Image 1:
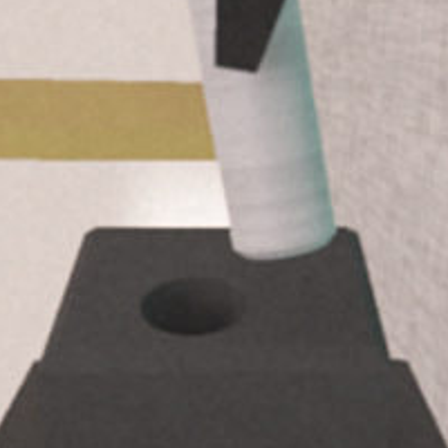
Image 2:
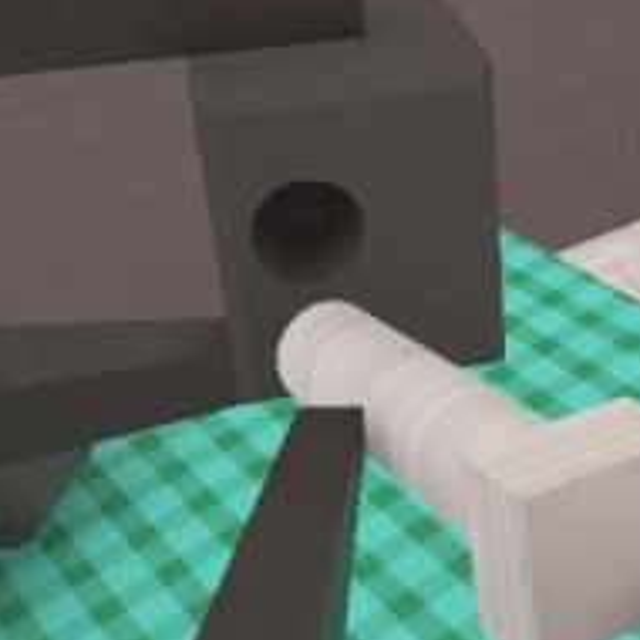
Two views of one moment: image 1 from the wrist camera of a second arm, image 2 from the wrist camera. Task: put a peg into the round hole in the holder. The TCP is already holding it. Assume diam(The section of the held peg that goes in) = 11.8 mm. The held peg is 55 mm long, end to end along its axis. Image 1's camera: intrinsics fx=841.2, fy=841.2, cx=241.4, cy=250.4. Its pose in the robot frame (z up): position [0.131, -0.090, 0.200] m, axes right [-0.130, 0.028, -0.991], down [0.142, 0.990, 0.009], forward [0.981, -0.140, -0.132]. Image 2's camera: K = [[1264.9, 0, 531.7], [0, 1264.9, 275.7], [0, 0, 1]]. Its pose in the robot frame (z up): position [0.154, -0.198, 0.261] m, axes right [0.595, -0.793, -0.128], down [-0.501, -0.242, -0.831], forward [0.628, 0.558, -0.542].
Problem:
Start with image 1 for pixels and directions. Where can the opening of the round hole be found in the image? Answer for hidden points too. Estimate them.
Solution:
(193, 305)
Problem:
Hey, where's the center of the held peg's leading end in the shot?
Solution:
(286, 246)
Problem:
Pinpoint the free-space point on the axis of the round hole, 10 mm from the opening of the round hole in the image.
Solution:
(190, 230)
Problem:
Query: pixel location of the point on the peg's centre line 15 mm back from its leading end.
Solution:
(263, 115)
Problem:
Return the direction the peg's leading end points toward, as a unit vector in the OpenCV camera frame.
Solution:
[0.18, 0.96, 0.21]
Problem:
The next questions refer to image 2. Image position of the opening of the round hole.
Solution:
(308, 232)
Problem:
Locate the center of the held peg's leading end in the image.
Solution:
(325, 351)
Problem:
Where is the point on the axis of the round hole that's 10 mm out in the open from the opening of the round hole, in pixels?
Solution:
(319, 272)
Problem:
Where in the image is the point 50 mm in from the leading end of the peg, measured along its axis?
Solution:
(573, 525)
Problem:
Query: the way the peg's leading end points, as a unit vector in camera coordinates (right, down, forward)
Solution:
[-0.52, -0.22, 0.83]
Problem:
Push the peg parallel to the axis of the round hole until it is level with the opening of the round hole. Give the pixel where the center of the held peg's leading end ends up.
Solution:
(316, 316)
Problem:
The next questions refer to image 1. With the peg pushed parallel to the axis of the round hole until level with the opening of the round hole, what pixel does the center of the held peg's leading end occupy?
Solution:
(284, 306)
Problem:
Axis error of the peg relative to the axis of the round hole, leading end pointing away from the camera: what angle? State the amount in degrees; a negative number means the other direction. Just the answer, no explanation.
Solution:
-17
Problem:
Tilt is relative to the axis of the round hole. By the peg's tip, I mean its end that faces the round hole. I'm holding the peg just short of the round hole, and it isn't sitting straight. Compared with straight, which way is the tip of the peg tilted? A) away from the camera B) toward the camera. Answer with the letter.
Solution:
B
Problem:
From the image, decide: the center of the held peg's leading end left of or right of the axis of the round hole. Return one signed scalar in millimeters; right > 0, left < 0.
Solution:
10.8
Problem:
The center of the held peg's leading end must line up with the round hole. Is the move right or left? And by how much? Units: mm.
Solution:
left, 10.8 mm
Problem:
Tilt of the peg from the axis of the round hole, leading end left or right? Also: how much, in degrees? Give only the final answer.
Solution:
right, 10°
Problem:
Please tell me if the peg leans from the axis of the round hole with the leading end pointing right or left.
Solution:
right
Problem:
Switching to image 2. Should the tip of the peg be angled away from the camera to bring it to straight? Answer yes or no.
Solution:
no
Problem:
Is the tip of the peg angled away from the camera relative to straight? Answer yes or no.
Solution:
yes
